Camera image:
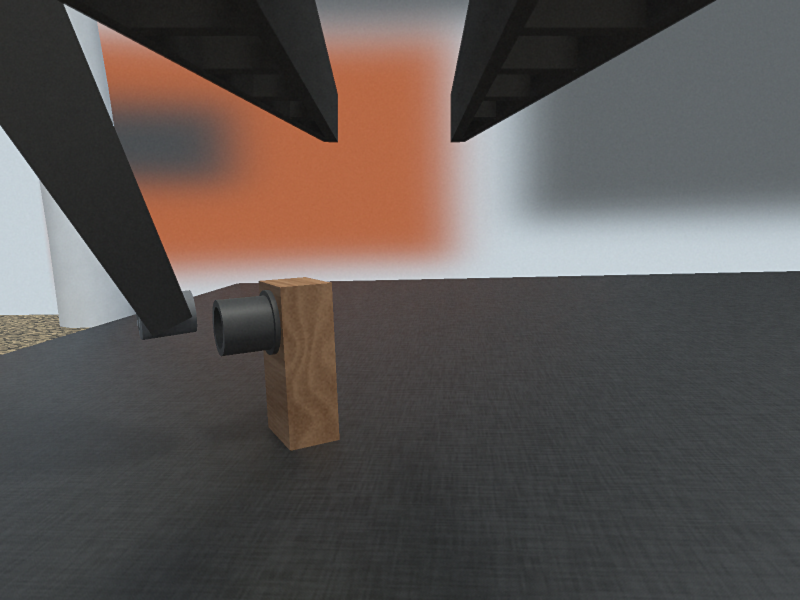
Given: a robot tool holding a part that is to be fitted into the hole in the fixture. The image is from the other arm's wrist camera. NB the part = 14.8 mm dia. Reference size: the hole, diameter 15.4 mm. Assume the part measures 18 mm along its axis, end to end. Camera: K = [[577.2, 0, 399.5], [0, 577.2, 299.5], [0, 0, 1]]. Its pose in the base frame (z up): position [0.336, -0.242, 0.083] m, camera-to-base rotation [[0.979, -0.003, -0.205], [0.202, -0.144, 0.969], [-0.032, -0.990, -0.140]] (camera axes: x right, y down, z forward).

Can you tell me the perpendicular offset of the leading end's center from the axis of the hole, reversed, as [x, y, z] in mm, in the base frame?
[-0.5, 0.6, -7.2]
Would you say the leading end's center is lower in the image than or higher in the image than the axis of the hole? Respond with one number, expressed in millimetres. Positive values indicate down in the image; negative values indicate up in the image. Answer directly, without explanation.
-7.0
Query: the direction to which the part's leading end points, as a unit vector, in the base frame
[0.76, 0.65, 0.04]
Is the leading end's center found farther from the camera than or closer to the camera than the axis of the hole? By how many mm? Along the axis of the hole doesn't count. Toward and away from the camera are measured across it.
Closer, 1.8 mm
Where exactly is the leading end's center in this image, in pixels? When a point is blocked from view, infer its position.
(192, 311)
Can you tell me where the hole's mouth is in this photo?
(218, 328)
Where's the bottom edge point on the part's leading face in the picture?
(195, 331)
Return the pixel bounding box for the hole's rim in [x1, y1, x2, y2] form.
[213, 306, 222, 349]
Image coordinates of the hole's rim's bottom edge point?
(220, 349)
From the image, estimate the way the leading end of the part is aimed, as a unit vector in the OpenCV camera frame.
[0.88, -0.14, 0.46]
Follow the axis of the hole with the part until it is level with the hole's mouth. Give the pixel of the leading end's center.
(217, 308)
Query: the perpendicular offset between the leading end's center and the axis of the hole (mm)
7.3 mm
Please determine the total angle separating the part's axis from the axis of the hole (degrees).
2 degrees
